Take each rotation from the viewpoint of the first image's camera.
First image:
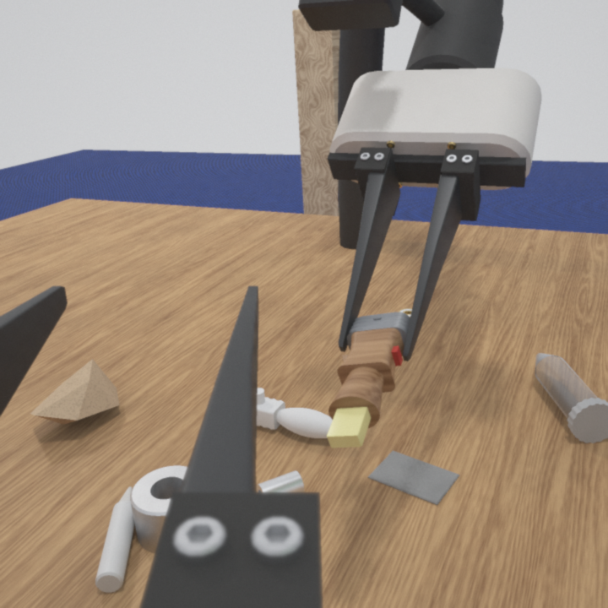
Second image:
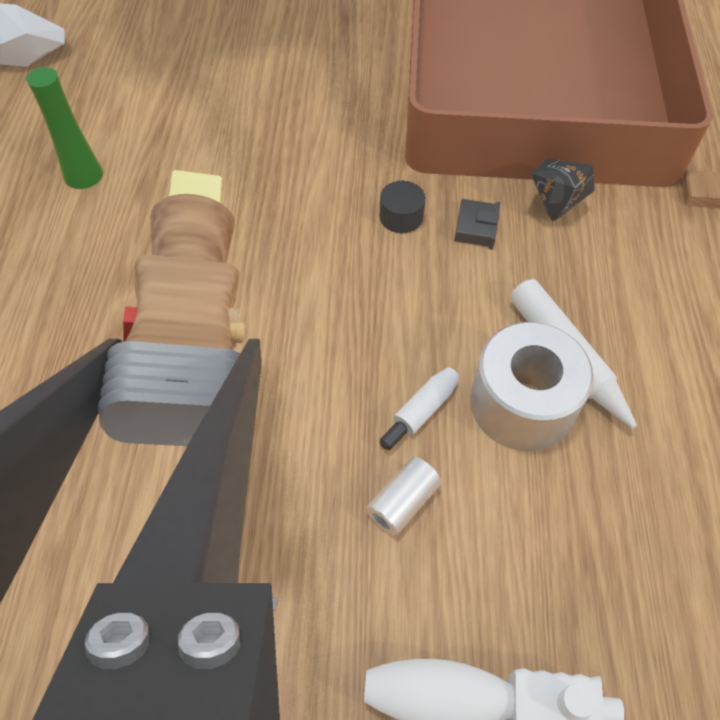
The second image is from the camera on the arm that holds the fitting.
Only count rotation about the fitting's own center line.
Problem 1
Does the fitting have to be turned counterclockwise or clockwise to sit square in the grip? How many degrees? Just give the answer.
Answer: Clockwise, 13.0°
